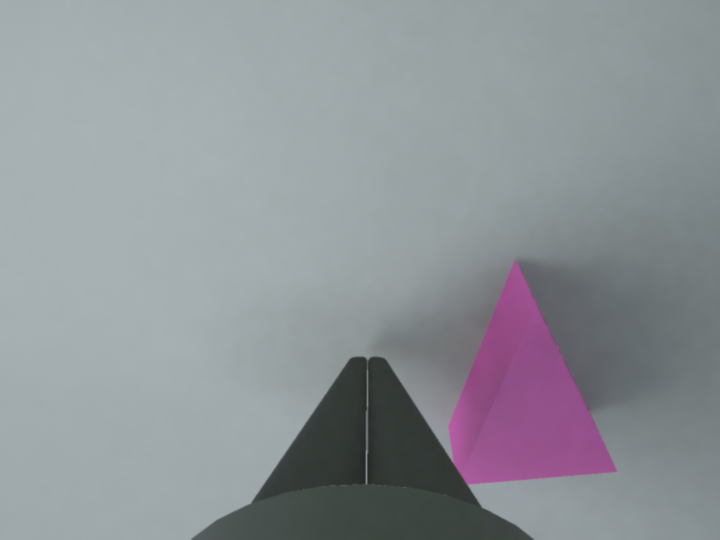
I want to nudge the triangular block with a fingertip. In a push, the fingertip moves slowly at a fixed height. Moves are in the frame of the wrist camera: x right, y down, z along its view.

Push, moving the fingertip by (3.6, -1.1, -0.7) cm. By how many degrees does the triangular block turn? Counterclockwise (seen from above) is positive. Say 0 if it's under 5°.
-34

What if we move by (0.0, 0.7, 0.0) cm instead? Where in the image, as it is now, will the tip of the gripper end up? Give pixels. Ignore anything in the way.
(367, 393)
